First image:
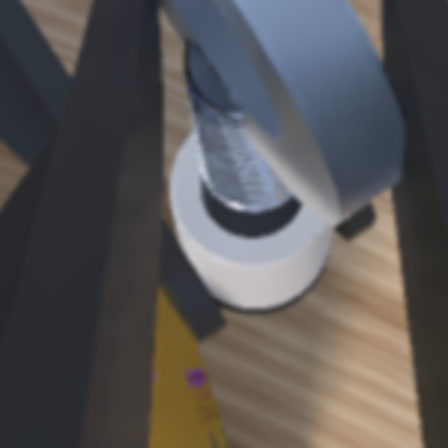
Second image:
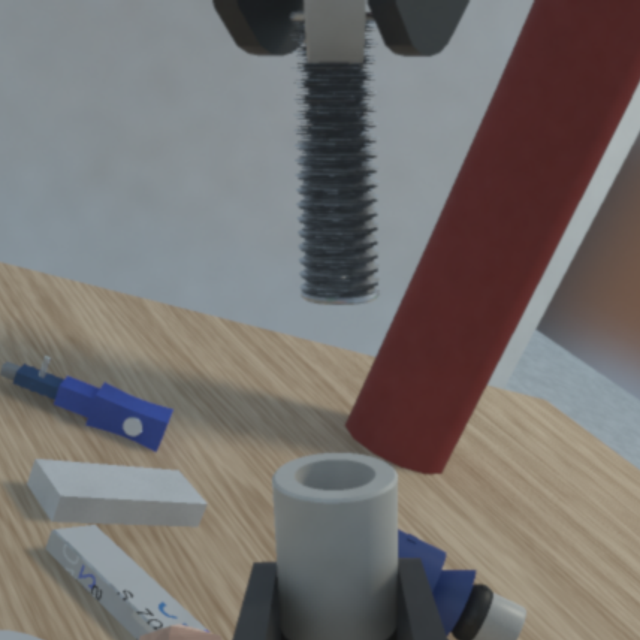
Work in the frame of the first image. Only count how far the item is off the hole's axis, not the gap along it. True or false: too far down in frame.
True
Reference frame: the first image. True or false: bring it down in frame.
False
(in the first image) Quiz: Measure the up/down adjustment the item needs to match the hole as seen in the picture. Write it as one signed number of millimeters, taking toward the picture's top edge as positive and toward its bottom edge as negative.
+3 mm
